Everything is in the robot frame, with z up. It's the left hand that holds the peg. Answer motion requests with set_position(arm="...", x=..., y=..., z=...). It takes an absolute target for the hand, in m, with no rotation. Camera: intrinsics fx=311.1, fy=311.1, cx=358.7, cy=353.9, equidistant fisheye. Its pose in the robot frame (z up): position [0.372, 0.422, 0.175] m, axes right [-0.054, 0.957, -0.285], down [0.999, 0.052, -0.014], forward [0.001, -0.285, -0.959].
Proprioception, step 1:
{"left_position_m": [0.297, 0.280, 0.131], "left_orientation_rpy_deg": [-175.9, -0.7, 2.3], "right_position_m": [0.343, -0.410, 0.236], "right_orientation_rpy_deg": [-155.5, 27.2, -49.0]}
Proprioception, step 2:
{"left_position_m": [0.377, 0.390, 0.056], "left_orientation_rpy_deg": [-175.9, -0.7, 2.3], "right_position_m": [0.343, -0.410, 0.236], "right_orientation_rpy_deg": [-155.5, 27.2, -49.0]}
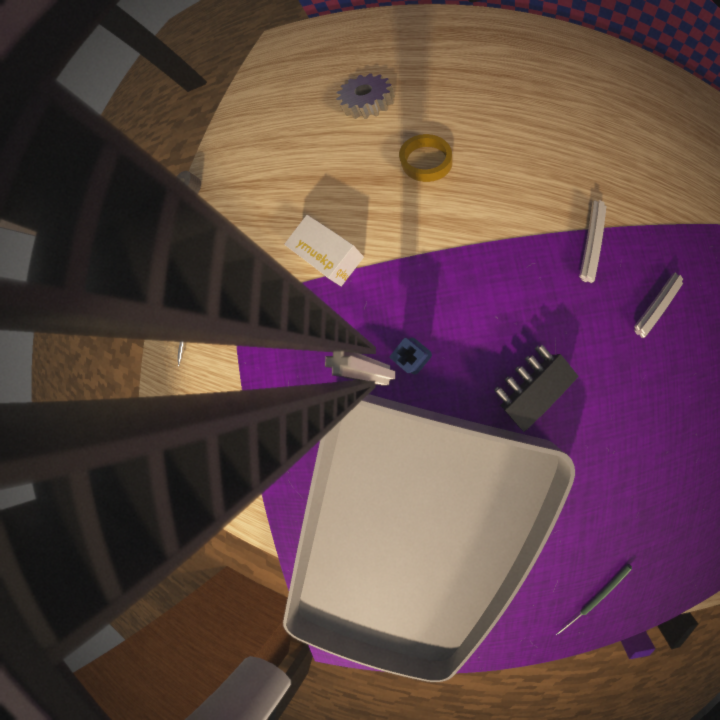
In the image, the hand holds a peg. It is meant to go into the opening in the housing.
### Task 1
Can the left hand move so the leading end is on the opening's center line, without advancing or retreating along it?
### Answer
set_position(arm="left", x=0.367, y=0.399, z=0.056)
